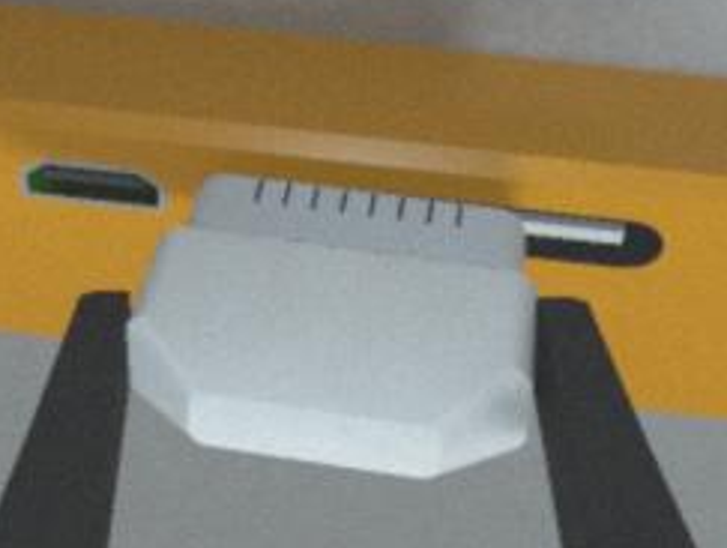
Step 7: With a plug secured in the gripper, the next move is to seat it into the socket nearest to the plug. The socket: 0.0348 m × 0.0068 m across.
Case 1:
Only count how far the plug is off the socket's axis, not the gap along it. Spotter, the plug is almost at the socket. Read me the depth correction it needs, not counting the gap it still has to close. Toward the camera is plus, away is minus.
-4.0 mm

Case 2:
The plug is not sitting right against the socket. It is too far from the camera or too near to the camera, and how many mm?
Too near to the camera, by 4.0 mm.

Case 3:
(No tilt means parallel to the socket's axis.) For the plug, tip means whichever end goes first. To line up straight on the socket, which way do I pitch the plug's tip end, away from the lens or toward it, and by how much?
Toward the lens, 10°

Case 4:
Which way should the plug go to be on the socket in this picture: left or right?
right

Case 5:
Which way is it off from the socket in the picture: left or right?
Left

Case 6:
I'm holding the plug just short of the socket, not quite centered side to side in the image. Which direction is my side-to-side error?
Leftward.

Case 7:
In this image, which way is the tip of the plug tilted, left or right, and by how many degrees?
Right, 3 degrees

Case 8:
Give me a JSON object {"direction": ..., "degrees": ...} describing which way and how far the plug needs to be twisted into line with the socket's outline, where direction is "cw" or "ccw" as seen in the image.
{"direction": "cw", "degrees": 2}
